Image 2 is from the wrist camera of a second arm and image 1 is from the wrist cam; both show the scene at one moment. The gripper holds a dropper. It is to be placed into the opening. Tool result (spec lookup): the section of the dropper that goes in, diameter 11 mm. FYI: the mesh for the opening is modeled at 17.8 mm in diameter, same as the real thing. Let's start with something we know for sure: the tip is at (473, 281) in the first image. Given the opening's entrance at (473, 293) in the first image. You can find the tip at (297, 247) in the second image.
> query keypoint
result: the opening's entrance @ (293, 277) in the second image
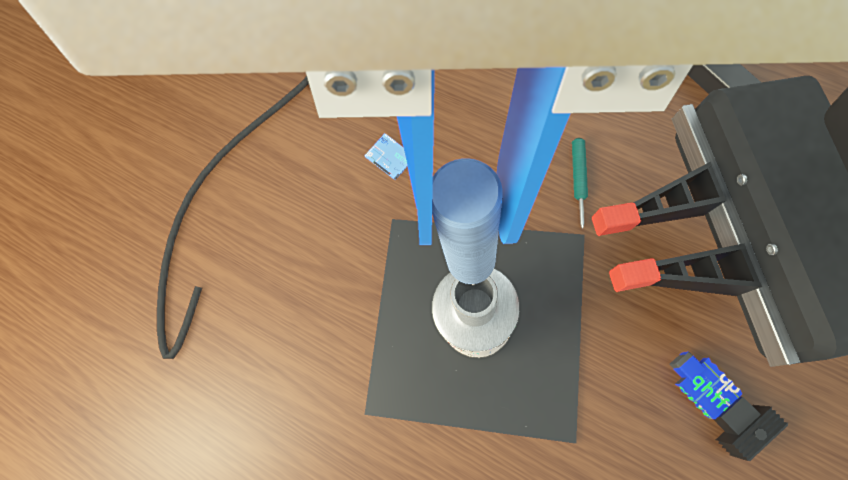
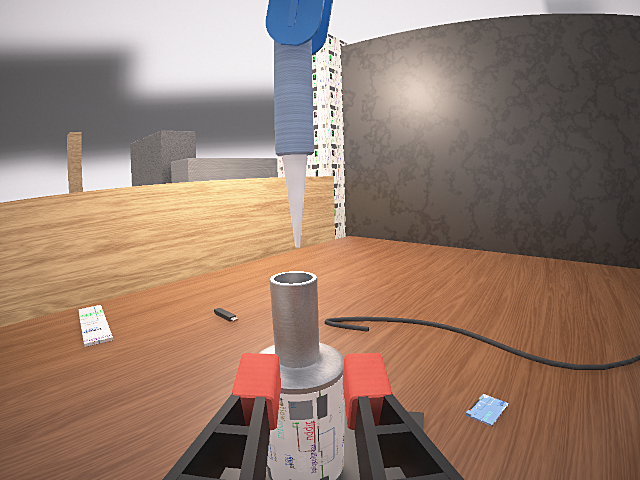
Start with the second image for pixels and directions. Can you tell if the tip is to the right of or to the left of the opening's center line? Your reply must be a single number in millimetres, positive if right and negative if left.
+2.6
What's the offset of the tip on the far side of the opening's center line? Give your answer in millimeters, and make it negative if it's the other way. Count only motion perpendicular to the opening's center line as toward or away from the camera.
-0.7
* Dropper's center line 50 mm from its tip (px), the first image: (470, 254)
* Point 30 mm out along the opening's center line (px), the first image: (472, 281)
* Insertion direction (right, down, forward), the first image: [0.11, 0.26, 0.96]
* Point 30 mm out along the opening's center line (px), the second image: (290, 211)
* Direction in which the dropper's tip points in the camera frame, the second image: [0.02, 0.98, 0.18]
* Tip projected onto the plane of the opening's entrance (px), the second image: (299, 277)
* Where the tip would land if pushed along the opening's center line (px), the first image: (473, 287)
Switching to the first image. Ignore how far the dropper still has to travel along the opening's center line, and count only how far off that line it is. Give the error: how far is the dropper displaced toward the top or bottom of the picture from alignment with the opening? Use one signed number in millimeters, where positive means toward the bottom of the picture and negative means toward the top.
-2.7 mm
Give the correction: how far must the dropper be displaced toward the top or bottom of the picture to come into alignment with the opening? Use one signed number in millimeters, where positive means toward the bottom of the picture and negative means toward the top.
+2.7 mm
